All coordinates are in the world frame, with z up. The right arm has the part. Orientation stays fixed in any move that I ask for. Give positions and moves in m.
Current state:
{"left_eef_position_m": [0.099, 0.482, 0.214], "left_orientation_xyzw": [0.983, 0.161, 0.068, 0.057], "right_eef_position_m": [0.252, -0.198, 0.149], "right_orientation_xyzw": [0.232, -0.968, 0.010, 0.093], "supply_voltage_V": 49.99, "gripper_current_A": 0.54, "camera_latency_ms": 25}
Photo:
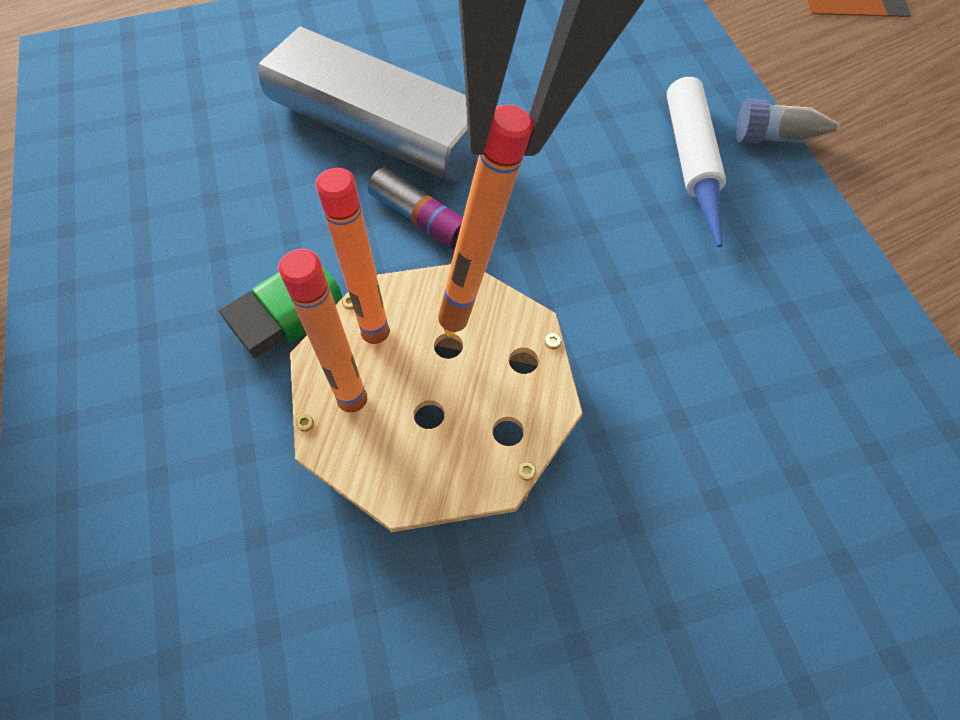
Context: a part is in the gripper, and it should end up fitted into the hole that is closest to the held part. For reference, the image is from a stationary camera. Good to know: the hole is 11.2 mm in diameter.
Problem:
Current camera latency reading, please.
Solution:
25 ms
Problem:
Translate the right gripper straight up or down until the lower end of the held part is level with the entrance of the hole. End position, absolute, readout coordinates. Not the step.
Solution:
[0.252, -0.198, 0.142]
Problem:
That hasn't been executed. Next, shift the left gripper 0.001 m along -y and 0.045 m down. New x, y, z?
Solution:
[0.099, 0.481, 0.169]
